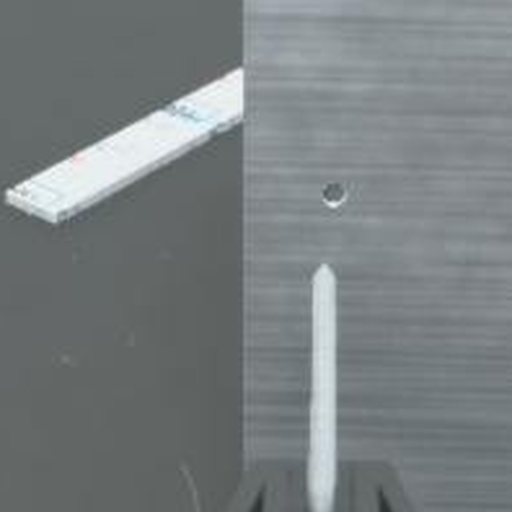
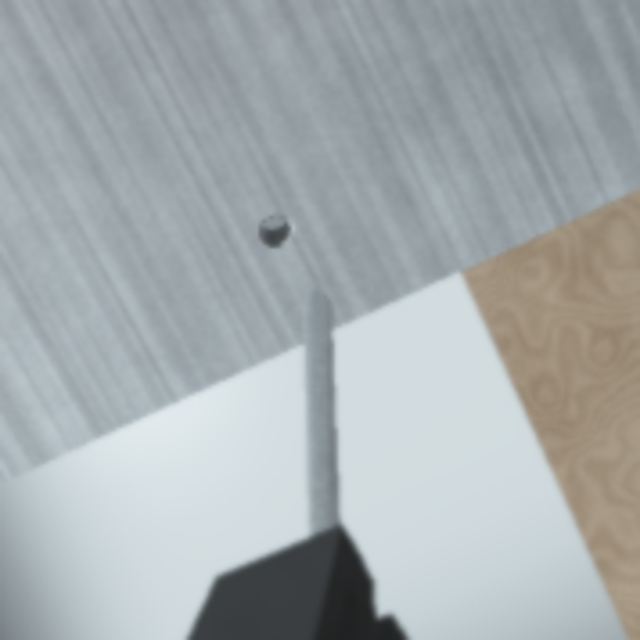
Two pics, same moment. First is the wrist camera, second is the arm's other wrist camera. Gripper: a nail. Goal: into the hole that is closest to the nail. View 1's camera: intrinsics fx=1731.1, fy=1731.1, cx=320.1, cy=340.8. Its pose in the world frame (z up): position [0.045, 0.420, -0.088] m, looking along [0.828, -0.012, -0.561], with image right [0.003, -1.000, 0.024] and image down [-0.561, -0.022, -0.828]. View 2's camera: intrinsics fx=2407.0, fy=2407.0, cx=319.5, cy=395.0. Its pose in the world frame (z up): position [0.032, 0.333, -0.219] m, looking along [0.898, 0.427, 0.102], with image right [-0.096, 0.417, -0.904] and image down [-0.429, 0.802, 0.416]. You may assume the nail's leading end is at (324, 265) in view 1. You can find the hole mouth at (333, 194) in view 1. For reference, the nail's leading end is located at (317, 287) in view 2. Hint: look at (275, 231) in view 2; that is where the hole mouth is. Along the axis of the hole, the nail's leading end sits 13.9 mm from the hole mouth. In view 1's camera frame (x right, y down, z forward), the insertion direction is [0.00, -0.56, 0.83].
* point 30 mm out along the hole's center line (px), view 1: (334, 320)
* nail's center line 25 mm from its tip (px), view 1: (323, 363)
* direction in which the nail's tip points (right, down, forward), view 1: [0.01, -0.48, 0.88]
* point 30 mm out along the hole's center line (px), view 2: (304, 363)
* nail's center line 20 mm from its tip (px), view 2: (320, 392)
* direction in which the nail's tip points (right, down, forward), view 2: [-0.01, -0.47, 0.88]
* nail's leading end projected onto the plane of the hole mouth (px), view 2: (303, 230)
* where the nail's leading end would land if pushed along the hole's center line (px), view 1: (324, 209)
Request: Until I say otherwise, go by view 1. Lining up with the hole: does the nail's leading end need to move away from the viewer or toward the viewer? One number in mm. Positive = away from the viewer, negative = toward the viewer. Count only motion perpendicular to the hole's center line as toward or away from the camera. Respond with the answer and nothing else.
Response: -2
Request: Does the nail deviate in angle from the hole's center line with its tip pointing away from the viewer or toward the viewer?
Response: away
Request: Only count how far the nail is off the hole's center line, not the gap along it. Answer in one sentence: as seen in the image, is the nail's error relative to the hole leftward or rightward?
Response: Its error is leftward.
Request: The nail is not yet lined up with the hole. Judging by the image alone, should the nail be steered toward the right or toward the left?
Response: Toward the right
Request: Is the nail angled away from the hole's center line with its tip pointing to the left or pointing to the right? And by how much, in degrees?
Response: 0 deg
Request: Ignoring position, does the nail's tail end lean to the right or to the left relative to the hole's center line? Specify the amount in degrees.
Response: 0 deg
